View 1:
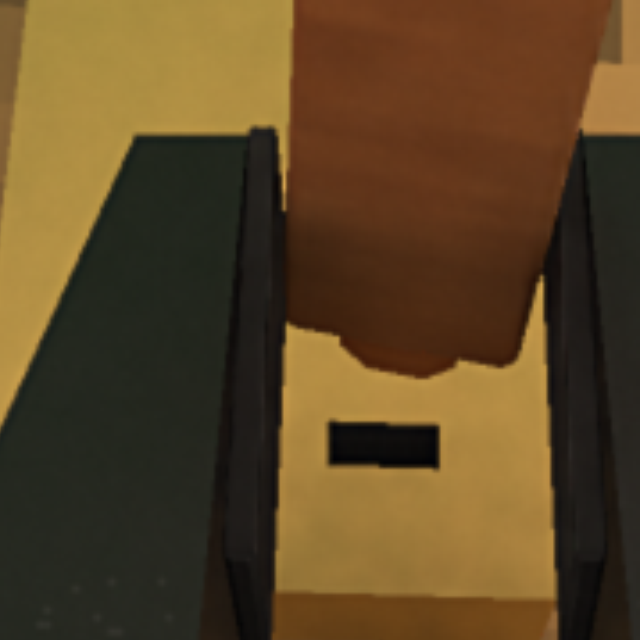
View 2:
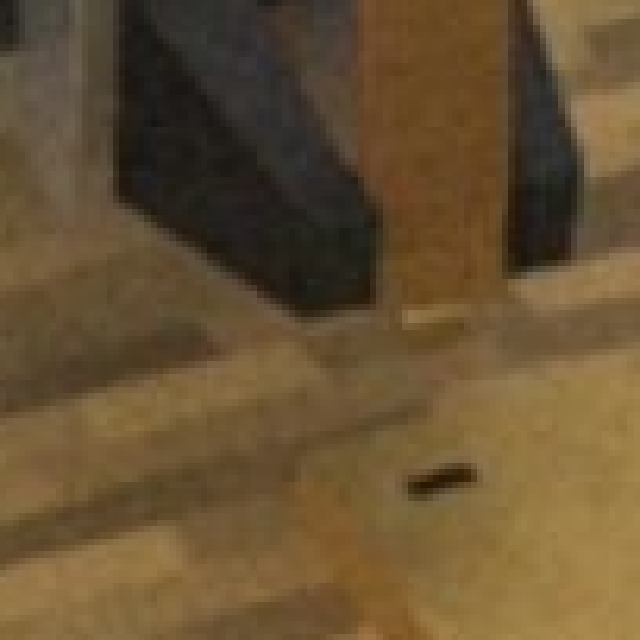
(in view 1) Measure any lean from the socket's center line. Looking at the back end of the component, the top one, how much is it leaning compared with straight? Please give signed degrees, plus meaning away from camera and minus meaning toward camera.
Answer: +2°
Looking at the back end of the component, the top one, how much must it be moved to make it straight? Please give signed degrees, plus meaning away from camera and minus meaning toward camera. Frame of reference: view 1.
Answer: -2°
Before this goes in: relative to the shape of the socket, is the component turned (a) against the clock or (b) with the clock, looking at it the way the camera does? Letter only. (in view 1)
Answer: b
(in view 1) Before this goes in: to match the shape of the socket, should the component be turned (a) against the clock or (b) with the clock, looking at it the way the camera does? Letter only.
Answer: a
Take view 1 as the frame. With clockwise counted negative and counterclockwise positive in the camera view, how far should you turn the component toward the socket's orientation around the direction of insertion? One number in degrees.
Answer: +10°
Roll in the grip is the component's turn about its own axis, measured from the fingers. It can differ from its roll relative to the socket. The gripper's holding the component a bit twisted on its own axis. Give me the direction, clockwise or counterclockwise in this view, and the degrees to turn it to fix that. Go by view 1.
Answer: Counterclockwise, 10°
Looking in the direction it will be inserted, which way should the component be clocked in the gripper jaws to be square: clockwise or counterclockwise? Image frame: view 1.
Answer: Counterclockwise
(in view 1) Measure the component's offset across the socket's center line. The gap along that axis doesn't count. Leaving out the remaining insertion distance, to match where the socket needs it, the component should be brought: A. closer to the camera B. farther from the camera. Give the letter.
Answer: B
